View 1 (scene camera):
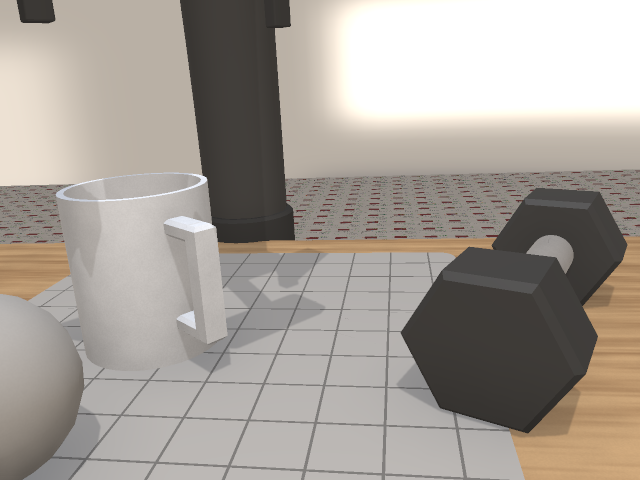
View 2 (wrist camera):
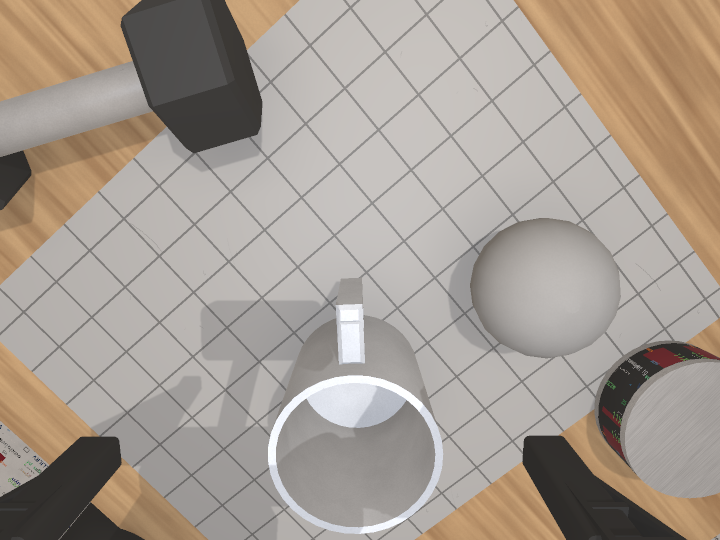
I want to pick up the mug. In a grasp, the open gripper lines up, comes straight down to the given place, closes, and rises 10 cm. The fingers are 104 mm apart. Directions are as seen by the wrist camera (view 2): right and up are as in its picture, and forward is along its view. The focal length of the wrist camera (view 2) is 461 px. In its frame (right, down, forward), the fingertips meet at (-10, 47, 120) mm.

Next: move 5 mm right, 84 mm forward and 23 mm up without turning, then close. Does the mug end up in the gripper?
No

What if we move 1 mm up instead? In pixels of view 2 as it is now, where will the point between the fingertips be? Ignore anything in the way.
(321, 447)

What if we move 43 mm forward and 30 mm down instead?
(331, 487)
